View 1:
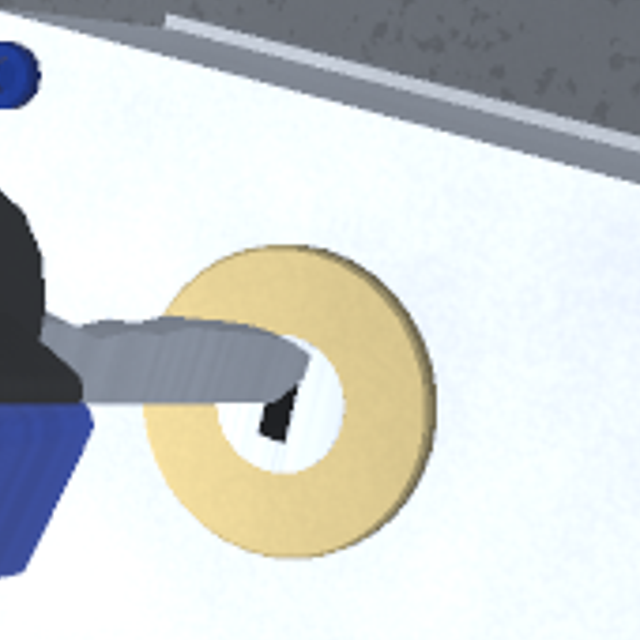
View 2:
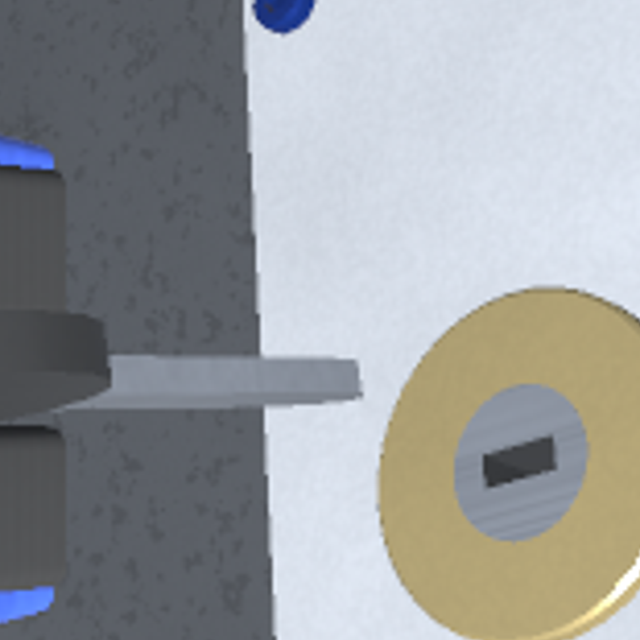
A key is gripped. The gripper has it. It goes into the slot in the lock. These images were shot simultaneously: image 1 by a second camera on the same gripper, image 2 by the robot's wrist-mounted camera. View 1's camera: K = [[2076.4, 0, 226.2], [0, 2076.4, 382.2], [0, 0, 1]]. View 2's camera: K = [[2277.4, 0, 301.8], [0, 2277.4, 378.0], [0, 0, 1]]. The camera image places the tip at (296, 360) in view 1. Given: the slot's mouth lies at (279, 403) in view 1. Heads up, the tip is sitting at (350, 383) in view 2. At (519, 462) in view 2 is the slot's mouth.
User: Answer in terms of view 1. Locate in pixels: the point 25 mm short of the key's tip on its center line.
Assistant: (89, 357)

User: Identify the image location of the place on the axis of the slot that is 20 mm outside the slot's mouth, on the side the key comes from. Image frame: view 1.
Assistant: (175, 429)

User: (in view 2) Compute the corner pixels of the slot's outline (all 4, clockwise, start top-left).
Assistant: (482, 455), (553, 434), (557, 469), (485, 489)

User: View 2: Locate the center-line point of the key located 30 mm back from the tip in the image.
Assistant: (70, 383)

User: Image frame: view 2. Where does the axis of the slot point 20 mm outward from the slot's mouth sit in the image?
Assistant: (357, 403)

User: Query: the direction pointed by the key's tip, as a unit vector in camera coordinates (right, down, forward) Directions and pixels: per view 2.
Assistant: [0.63, 0.00, 0.78]

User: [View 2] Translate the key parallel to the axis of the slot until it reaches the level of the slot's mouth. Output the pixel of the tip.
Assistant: (443, 417)

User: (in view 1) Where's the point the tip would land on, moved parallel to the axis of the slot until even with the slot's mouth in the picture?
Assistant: (352, 348)

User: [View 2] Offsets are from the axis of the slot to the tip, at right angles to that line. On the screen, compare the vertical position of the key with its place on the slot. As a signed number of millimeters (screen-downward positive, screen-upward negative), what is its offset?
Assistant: -1.2 mm

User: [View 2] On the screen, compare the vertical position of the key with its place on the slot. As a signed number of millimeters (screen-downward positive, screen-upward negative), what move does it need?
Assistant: +1.2 mm

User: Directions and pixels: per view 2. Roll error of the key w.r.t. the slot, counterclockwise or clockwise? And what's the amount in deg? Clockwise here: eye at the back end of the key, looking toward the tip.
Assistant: clockwise, 5 degrees

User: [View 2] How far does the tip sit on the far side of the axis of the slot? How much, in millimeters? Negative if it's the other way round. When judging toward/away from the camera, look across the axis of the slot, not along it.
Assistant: +8.5

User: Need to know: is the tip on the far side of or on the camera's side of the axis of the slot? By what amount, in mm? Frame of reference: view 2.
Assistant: far side, 8.5 mm

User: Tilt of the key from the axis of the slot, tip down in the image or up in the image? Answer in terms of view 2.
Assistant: up

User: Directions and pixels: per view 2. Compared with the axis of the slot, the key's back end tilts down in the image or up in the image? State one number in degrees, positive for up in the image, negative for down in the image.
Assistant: -12

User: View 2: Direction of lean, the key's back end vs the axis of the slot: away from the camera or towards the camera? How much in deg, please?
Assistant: towards, 6 degrees

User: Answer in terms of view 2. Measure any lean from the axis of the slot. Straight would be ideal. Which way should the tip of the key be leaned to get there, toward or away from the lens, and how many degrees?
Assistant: Toward the lens, 6°
